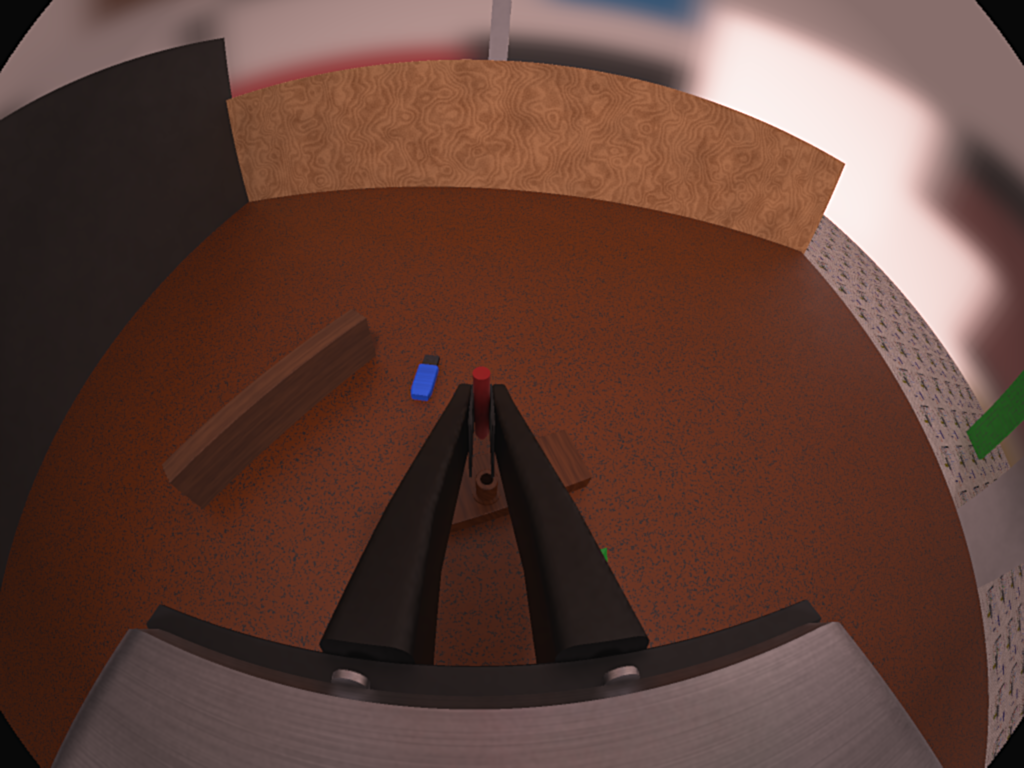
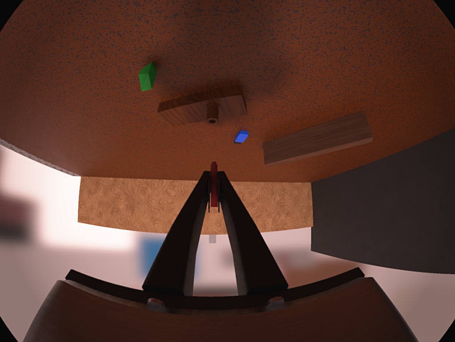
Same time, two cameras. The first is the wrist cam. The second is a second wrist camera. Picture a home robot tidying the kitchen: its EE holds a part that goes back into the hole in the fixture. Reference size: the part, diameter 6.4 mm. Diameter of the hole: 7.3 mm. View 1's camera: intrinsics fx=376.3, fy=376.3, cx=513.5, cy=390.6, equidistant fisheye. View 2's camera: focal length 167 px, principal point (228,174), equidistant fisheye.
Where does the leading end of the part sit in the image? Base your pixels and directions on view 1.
(481,436)
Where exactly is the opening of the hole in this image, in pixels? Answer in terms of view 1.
(486,479)
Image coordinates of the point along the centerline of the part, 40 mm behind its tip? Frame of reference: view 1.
(481,375)
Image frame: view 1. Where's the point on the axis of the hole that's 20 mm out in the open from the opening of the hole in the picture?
(487,461)
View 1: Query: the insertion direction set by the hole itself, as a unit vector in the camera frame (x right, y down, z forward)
[-0.07, 0.63, 0.77]
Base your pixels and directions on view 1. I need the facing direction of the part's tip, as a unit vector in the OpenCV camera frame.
[-0.06, 0.64, 0.77]
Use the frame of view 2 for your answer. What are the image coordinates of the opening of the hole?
(212,121)
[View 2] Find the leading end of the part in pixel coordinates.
(214,161)
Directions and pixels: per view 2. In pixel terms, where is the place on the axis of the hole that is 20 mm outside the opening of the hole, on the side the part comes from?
(211,139)
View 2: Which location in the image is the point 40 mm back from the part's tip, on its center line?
(214,205)
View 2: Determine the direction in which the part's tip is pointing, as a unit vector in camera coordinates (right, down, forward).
[-0.02, -0.98, 0.21]
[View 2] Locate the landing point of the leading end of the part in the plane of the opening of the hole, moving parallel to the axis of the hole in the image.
(214,121)
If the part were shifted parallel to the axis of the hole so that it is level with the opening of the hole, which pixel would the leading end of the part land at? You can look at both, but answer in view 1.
(481,478)
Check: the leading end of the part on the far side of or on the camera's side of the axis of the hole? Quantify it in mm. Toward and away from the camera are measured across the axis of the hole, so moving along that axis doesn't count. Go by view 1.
0 mm
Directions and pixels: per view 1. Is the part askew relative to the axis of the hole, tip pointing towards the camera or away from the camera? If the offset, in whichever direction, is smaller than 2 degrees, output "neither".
neither
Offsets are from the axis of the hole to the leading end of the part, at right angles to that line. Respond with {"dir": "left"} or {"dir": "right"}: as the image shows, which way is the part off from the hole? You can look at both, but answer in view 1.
{"dir": "left"}
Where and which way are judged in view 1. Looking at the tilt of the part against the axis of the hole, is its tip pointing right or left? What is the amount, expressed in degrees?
Right, 1 degree
